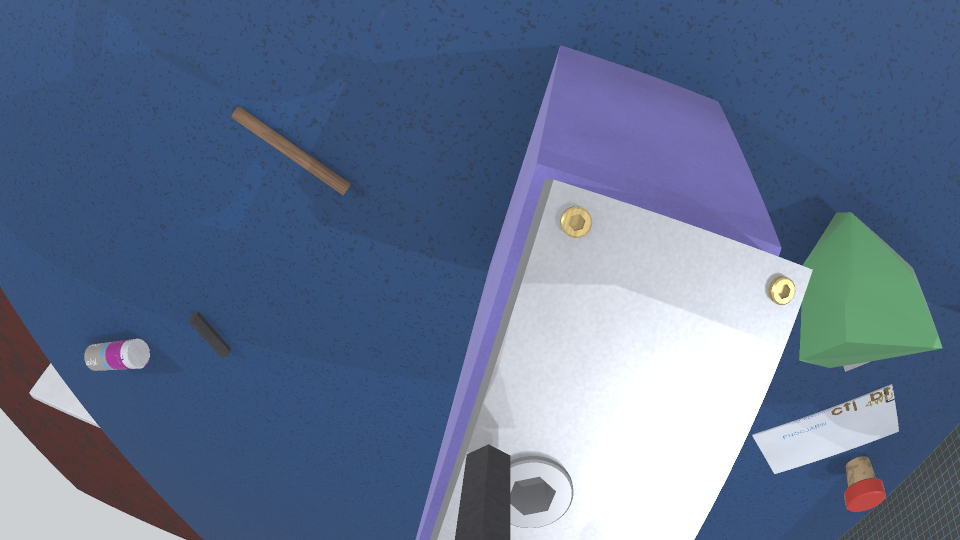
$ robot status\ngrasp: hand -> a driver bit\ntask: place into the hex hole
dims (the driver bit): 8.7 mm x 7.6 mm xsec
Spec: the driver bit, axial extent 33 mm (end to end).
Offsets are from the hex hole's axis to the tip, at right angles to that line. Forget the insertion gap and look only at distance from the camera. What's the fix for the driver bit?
Move it away from the camera.
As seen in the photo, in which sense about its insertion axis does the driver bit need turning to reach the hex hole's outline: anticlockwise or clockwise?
clockwise
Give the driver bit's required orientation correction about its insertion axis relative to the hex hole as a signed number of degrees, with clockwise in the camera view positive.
16°
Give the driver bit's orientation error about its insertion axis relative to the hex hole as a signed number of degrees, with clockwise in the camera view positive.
-16°
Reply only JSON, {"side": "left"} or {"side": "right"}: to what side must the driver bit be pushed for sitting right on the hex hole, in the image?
{"side": "right"}
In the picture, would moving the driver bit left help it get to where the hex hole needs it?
No
